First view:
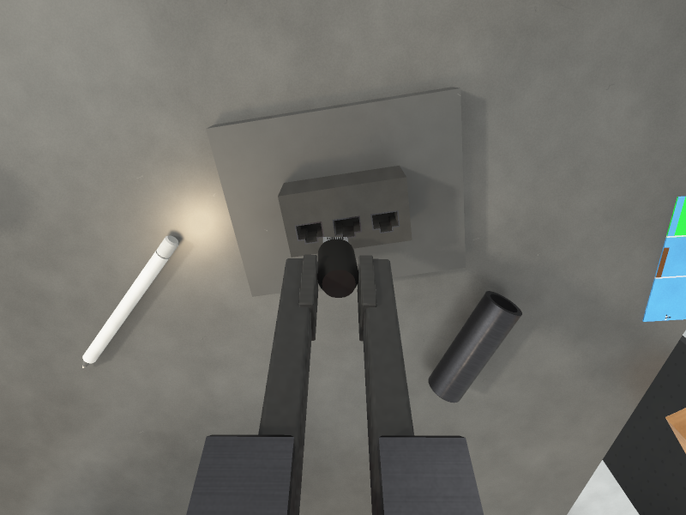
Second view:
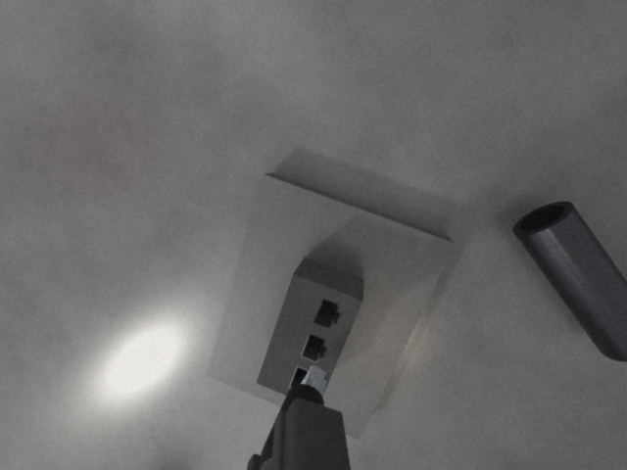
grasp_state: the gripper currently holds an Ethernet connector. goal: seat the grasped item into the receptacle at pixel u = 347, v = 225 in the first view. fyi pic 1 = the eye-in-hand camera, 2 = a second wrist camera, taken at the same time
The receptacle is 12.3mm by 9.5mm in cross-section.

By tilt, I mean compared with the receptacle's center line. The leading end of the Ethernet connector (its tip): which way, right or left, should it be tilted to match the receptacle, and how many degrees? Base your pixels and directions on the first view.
Right, 2.1°
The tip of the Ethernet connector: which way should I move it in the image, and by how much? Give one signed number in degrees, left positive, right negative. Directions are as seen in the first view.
-2.1°
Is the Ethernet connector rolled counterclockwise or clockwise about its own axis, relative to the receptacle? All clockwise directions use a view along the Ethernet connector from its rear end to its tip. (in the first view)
clockwise
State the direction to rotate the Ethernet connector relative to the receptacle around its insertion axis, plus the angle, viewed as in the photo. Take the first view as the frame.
counterclockwise, 9.2°
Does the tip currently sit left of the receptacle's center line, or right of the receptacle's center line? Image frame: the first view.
left
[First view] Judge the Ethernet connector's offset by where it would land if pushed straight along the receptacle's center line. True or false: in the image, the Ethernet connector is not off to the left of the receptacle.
False
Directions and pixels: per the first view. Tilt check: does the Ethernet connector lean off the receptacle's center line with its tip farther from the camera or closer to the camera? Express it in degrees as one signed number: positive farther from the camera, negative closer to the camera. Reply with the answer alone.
3.9
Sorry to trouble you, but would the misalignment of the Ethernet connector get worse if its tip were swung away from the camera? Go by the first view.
Yes
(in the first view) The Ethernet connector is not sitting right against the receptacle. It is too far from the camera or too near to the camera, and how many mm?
Too far from the camera, by 4.9 mm.
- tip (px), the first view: (335, 243)
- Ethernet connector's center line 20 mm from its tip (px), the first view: (336, 258)
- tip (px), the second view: (313, 377)
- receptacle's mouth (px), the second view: (313, 348)
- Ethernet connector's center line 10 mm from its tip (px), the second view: (307, 393)
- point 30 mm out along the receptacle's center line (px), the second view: (299, 395)
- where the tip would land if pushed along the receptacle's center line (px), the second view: (317, 363)
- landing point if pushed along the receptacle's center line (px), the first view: (335, 235)
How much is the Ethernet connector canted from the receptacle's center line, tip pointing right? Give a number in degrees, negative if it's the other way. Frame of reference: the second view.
3.4
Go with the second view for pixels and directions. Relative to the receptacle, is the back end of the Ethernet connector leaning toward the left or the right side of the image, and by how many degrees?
Toward the left side, 3.4 degrees
